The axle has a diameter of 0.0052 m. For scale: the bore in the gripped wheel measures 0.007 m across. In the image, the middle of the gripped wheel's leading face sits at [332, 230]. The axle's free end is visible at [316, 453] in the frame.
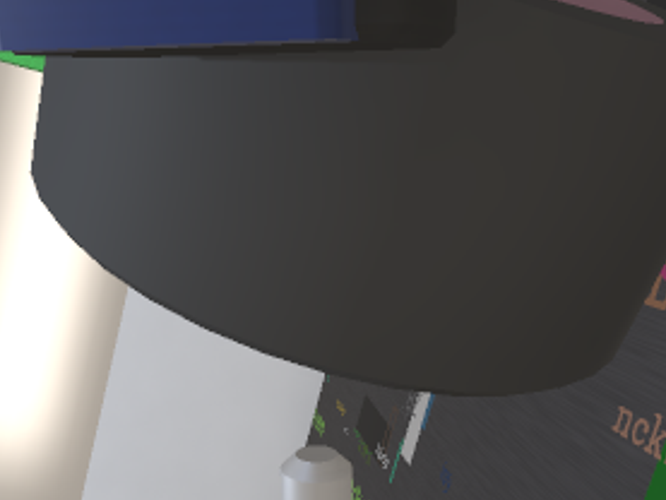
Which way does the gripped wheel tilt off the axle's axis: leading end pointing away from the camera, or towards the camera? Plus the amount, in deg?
13° away

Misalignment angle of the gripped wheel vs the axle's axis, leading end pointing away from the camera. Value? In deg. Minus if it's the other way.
+13

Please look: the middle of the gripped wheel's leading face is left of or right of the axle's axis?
right

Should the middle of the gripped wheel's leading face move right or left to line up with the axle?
left

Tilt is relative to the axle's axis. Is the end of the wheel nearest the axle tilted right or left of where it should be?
left

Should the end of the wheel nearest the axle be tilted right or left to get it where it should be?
right

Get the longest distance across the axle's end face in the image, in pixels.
42

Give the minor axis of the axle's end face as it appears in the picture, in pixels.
17

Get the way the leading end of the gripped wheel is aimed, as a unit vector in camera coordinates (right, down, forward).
[-0.27, 0.82, 0.50]

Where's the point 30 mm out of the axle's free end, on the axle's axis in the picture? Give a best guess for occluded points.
[313, 0]

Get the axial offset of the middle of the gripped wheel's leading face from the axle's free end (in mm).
16

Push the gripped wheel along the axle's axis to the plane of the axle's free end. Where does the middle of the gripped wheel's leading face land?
[333, 454]

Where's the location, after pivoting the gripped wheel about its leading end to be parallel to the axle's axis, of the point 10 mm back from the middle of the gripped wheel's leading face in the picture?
[332, 70]
